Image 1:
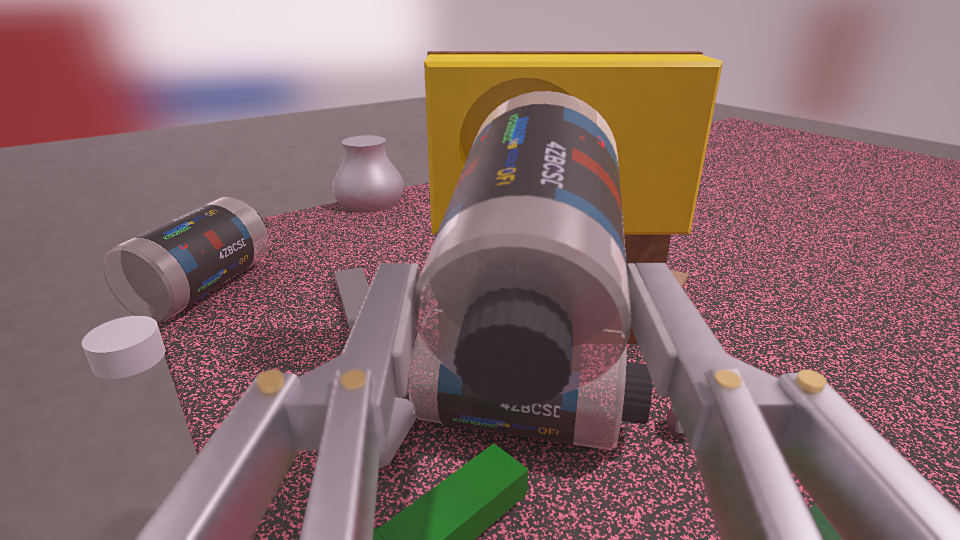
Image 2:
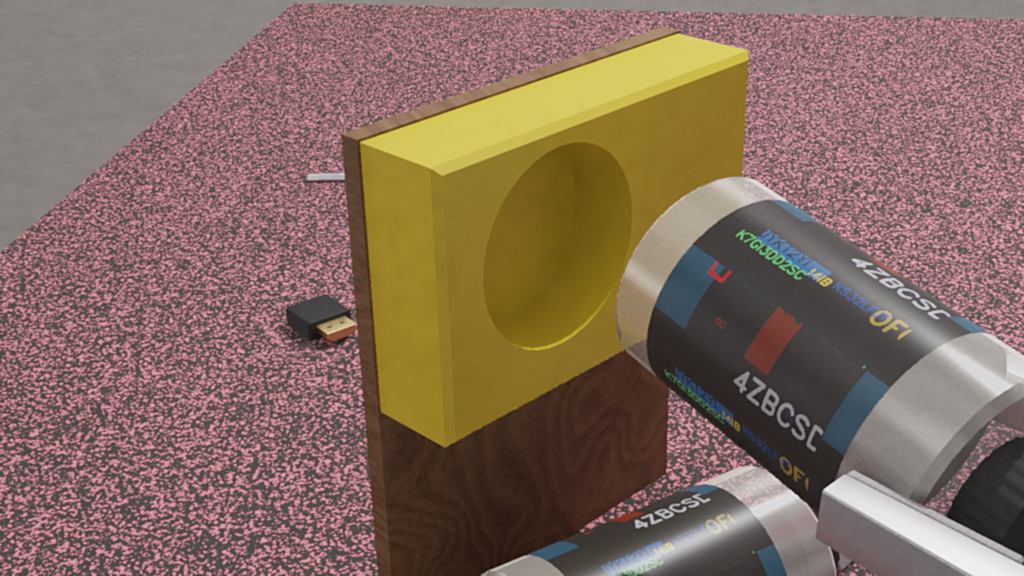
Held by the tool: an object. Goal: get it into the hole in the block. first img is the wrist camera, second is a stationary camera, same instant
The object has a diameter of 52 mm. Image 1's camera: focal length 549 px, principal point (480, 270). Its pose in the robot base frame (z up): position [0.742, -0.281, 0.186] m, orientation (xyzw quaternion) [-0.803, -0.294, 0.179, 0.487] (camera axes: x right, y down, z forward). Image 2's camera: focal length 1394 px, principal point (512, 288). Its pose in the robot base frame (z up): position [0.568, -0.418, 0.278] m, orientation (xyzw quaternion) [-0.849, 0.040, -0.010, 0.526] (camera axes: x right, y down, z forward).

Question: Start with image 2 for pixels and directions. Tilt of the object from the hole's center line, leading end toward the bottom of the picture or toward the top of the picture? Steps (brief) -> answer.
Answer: Leading end at (694, 269)
50 mm back along its center line: (843, 380)
If it were straight, that would be at (873, 335)
The difference has a component of 52.8 px toward the bottom of the picture
At about 4.55 px/mm, that's 52.8 / 4.55 = 11.6 mm
Its rear end leans asin(11.6 / 50) = 13° that way, so its leading end points toward the top of the picture
Final answer: up

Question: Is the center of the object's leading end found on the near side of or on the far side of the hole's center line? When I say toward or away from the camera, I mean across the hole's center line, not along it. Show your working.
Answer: Image 2: leading end at (694, 269), hole at (561, 247)
Image 1: leading end at (543, 159), hole at (523, 145)
Let g be the gap along the axis, d the offset away from image 2's camera, and s the offset downward in image 2
s ≈ -6.9 mm
In image 2 it looks 32.0 mm out along the axis: 0.78 g + 0.63 d + 0.01 s = 32.0
In image 1 it looks 5.6 mm across the axis (right is positive): 0.66 d - 0.76 s = 5.6
Solving: g = 40.7 mm, d = 0.5 mm
Final answer: far side

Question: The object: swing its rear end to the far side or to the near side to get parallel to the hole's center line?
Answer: far side

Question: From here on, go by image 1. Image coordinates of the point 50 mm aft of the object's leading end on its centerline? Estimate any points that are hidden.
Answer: (532, 235)

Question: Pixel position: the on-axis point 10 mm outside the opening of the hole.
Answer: (525, 152)

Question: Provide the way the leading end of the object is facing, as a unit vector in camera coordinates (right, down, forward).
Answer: [0.16, -0.60, 0.78]

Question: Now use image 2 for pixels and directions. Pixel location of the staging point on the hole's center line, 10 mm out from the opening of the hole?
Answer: (589, 258)

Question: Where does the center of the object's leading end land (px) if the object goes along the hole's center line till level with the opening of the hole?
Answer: (572, 223)

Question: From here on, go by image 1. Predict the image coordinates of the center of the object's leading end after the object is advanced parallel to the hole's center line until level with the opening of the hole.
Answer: (534, 133)
